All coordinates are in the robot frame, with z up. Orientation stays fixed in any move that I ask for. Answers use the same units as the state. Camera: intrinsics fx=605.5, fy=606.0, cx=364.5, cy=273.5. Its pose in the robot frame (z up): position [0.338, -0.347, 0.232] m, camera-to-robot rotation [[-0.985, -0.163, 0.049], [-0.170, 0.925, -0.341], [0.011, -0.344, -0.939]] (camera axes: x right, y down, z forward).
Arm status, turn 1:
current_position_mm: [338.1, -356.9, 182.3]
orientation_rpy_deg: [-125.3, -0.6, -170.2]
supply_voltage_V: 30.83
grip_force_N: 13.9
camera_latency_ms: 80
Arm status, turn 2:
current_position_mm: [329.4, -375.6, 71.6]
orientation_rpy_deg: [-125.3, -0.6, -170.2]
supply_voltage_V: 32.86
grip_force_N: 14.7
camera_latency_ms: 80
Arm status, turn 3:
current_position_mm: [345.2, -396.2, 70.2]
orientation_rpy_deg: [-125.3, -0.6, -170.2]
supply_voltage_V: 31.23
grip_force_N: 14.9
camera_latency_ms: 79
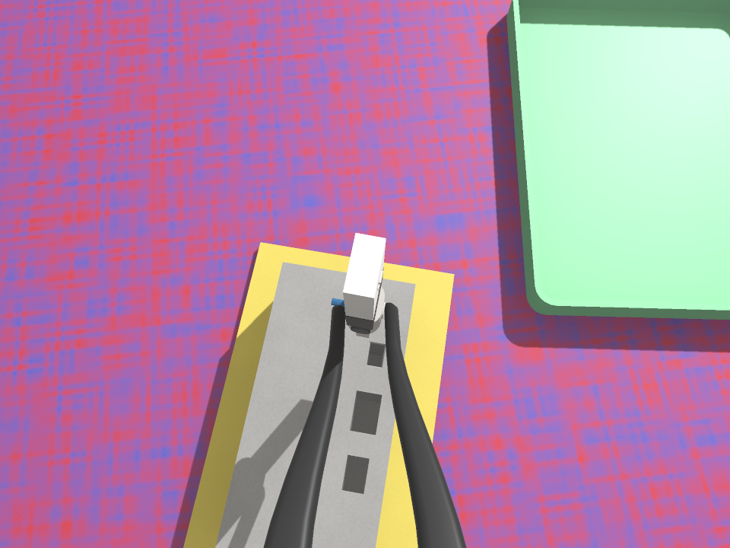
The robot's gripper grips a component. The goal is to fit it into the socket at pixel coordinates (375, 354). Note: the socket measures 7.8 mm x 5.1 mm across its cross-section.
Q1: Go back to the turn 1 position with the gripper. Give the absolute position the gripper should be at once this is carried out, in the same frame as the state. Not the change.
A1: [338.1, -356.9, 182.3]
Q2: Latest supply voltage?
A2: 31.23 V
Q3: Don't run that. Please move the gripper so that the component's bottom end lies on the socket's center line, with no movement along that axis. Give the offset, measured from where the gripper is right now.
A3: [-4.7, 3.6, 0.0]
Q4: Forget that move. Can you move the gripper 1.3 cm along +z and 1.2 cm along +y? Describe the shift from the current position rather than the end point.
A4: [0.0, 12.0, 13.0]
